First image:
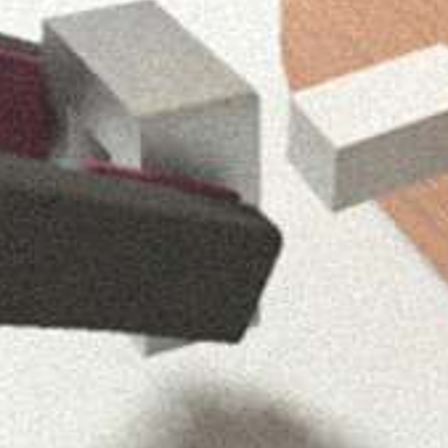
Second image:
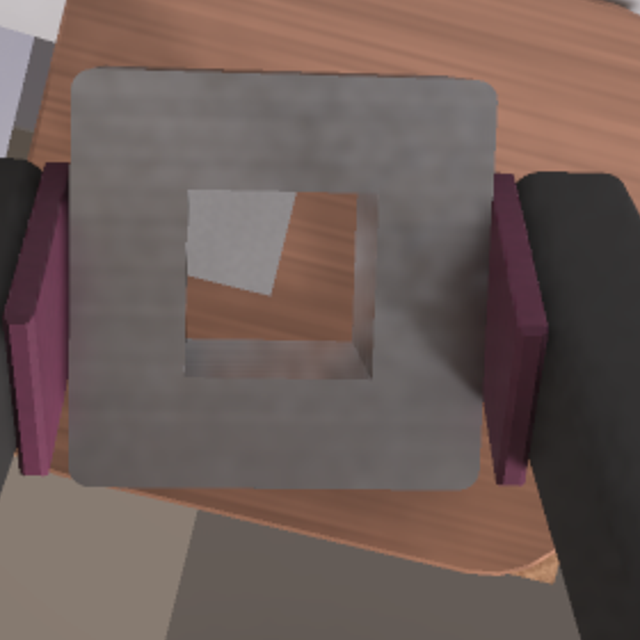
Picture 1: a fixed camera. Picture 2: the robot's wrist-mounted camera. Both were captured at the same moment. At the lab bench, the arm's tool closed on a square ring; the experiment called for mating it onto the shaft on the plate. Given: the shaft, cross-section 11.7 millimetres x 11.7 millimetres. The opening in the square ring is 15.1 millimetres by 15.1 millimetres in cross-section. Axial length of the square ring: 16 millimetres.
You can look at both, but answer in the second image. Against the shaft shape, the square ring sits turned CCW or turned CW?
CCW

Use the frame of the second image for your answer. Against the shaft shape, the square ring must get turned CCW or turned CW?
CW

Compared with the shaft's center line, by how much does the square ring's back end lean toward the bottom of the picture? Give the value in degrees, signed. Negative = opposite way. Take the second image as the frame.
5.5

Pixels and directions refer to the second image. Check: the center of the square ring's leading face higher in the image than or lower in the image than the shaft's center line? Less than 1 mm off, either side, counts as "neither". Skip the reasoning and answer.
lower

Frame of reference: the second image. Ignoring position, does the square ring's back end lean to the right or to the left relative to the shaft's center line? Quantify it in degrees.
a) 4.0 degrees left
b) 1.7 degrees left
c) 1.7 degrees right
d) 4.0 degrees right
c
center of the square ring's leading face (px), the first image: [203, 155]
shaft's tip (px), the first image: [310, 154]
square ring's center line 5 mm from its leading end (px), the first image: [168, 163]
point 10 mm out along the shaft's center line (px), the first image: [243, 178]
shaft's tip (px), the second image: [227, 224]
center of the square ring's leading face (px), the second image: [271, 257]
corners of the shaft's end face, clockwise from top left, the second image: [183, 152], [299, 181], [270, 296], [155, 267]
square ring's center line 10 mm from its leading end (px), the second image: [277, 274]
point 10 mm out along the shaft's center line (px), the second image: [226, 227]
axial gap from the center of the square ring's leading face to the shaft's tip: 13.5 mm
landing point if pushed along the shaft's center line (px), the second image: [269, 251]
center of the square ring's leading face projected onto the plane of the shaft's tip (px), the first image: [293, 124]

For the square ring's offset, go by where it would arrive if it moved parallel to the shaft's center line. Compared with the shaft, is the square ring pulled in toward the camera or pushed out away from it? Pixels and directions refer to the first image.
Pushed out

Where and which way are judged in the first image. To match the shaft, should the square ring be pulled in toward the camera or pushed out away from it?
Pulled in

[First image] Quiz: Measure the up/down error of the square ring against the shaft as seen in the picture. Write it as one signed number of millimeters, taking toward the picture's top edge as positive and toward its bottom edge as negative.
+4.5 mm

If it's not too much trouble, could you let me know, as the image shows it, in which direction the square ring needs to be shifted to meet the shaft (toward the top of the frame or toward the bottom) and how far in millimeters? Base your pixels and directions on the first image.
Toward the bottom of the frame, 4.5 mm
